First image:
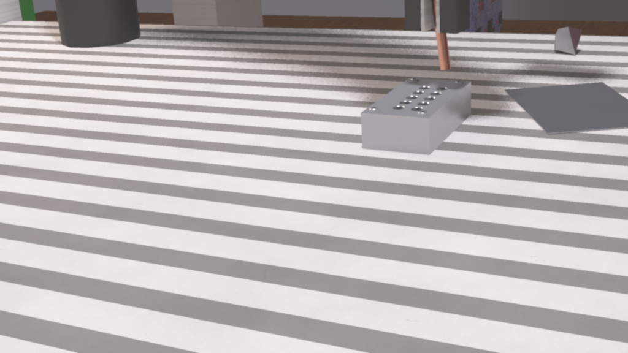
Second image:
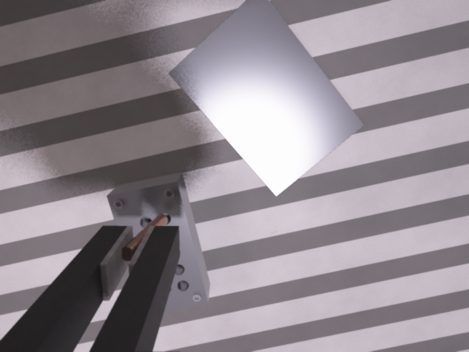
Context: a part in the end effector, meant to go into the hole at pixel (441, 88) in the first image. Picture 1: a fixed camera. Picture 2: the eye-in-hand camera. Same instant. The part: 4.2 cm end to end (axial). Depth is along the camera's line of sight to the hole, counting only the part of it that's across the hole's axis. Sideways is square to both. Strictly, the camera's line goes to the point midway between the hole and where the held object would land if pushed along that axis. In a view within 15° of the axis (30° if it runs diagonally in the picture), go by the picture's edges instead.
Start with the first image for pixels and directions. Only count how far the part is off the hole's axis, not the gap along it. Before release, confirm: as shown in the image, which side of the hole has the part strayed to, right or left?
Right
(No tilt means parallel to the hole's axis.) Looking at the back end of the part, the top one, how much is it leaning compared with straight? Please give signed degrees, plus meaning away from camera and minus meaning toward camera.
+6°
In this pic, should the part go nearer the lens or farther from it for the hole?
Nearer
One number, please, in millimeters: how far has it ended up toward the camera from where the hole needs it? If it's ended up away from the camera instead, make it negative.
-3 mm
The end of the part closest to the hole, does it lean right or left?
It leans right.
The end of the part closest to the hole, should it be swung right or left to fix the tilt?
It should be swung left.
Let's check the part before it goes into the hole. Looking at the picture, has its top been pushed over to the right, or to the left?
Left
